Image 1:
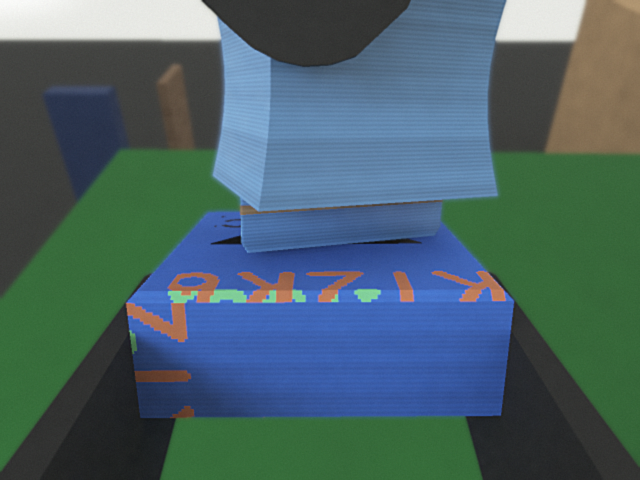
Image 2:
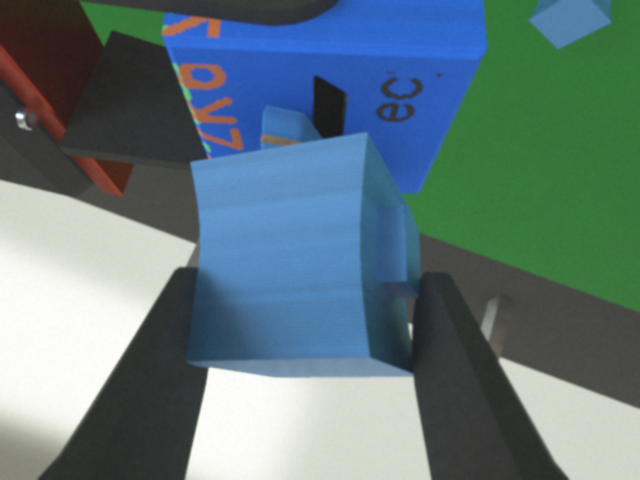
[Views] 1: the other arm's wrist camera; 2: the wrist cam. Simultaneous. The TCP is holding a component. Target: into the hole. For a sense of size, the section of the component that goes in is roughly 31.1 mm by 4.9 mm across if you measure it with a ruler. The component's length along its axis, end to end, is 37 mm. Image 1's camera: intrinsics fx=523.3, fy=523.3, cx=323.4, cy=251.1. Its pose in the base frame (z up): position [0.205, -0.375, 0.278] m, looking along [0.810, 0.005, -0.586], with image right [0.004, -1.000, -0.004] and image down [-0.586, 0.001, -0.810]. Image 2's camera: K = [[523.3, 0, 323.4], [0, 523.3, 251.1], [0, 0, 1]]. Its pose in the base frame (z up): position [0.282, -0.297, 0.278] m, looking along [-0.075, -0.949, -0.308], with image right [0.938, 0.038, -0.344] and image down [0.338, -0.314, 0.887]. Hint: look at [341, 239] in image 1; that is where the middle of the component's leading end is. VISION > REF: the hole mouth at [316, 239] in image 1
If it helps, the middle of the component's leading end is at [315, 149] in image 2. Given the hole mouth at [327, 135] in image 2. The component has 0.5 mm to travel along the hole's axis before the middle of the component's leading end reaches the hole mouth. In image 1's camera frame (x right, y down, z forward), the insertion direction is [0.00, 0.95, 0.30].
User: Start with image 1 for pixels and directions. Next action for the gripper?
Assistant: Roll the component 21° clockwise, as seen from its rear end. Move the component 3.8 mm to the left and 1.9 mm further from the camera. Then guide it straight in.
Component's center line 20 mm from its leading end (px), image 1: [345, 98]
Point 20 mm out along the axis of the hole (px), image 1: [315, 102]
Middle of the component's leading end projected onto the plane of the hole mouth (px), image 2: [315, 146]
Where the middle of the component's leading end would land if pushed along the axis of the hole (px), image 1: [341, 242]
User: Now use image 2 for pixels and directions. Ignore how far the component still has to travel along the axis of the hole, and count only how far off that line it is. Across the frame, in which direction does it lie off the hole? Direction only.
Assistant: left
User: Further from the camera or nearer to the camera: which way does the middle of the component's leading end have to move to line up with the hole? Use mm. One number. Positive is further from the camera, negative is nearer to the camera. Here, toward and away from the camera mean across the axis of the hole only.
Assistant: -3.7
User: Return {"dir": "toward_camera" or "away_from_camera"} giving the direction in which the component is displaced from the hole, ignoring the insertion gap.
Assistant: {"dir": "away_from_camera"}
